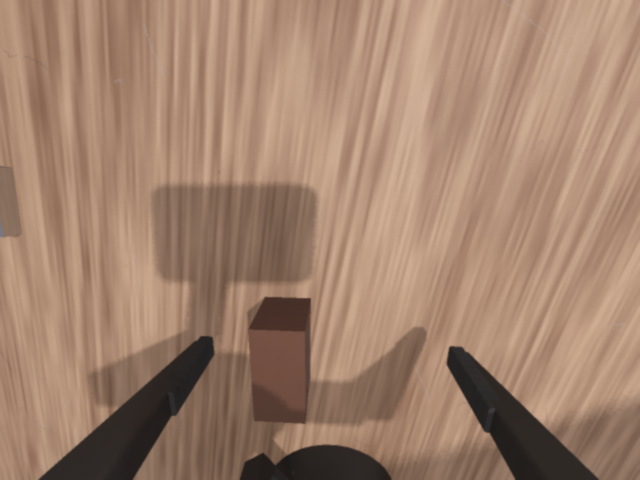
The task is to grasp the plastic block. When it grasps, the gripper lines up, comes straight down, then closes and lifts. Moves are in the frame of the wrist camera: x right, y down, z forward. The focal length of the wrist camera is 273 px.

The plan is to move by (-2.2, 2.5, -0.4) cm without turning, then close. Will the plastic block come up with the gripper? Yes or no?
No

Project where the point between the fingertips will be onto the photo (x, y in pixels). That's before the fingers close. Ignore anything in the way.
(274, 417)
